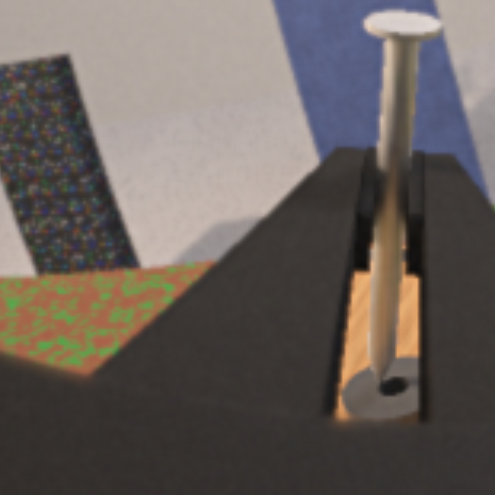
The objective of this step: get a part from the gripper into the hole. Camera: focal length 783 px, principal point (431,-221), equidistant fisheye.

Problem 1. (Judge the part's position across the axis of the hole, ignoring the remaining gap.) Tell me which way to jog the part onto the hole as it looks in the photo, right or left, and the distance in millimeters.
Right, 1.8 millimeters
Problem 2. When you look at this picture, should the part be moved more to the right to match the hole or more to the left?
right
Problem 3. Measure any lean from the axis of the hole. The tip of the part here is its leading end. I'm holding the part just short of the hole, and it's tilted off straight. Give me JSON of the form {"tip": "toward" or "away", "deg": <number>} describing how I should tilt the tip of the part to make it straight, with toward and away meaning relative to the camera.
{"tip": "toward", "deg": 11}
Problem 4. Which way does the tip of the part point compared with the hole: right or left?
Left
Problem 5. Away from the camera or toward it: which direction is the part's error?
Away from the camera.
